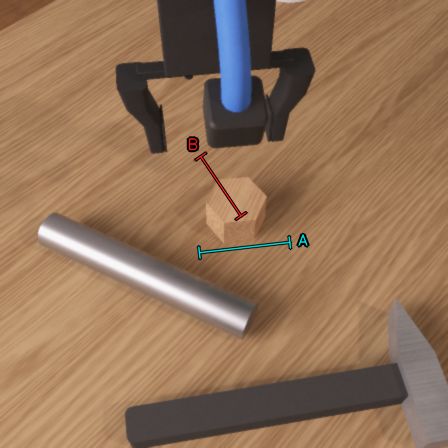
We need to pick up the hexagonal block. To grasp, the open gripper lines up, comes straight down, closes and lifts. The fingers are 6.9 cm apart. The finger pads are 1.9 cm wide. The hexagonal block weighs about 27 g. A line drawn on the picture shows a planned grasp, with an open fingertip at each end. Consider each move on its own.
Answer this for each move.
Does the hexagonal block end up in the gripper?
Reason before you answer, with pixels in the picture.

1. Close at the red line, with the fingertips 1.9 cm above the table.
Open fingertips: (200, 156) and (241, 215)
Way in: a finger hits the hexagonal block at (252, 204).
Answer: No

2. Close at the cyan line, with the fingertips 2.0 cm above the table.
Open fingertips: (199, 252) and (289, 242)
Way in: clear.
Between the pads: nothing. They close 0.8 cm to the side of it.
Answer: No
